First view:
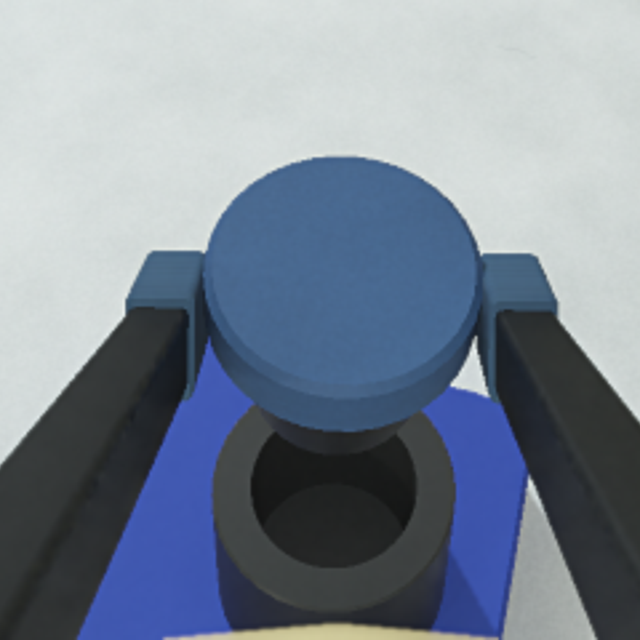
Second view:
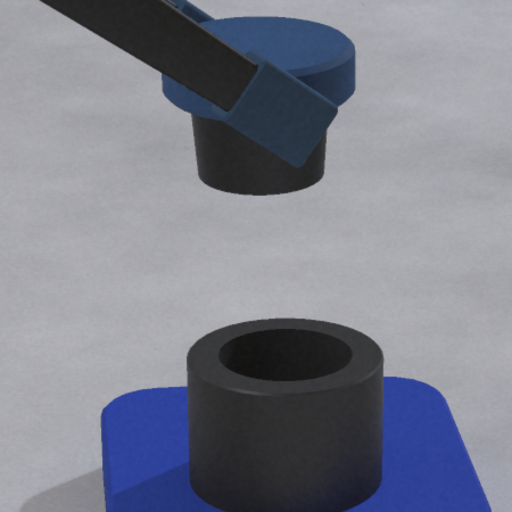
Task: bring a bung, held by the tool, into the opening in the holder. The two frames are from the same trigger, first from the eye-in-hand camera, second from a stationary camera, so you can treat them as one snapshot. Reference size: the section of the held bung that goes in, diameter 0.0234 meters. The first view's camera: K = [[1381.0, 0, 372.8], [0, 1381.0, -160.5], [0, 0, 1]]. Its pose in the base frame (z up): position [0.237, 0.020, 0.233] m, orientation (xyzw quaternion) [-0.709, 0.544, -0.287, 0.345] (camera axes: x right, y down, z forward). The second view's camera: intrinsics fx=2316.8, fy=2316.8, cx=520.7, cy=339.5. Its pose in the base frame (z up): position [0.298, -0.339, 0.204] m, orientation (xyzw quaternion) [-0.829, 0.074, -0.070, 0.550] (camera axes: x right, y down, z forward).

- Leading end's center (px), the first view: [335, 372]
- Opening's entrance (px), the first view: [334, 483]
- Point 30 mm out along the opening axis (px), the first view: [337, 364]
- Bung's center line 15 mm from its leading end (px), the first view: [341, 304]
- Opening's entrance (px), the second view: [285, 354]
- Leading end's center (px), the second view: [261, 172]
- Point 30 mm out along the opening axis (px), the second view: [284, 196]
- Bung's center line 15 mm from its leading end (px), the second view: [259, 90]
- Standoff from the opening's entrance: 35 mm
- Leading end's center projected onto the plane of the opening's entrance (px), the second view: [263, 357]
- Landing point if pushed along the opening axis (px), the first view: [332, 512]

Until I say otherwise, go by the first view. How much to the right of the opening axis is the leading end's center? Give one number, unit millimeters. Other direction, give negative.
0

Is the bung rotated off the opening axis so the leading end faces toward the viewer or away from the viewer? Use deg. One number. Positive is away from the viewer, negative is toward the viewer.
1.5

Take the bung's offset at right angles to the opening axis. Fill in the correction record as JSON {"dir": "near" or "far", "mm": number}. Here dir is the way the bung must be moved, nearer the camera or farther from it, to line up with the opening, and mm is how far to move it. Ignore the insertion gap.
{"dir": "far", "mm": 4}

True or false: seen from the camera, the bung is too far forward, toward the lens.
True

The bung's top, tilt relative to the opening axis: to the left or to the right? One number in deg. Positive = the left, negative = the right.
-1.7

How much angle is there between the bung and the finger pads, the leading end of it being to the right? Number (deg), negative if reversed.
-2.3

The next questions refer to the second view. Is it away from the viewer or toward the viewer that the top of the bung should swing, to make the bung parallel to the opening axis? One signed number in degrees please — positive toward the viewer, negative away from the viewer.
-2.1

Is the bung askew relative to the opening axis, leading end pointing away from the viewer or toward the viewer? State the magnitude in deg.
Away, 2.1 deg
